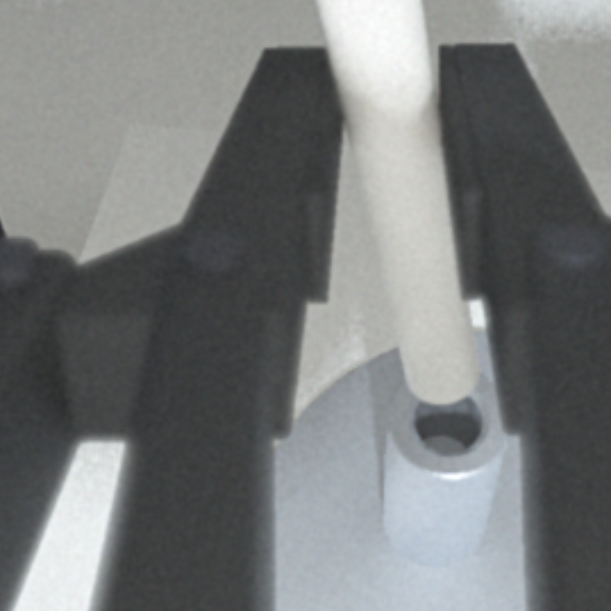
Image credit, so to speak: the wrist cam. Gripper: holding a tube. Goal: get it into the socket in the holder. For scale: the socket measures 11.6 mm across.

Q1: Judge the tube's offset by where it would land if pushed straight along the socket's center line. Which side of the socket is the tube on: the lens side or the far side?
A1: the lens side
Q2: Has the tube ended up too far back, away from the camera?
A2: No
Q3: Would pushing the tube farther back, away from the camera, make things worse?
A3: No
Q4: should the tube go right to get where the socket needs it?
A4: yes
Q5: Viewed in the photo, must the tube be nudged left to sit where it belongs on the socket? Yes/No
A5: No
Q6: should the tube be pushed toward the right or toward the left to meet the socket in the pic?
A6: toward the right
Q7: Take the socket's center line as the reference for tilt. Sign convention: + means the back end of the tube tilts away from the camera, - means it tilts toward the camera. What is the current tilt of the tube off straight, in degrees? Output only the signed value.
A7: +5
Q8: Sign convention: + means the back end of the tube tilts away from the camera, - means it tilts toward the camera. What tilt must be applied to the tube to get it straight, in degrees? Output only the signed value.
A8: -5
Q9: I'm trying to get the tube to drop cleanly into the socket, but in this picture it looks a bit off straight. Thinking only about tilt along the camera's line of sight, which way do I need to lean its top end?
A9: Toward the camera
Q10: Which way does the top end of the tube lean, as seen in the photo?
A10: Left
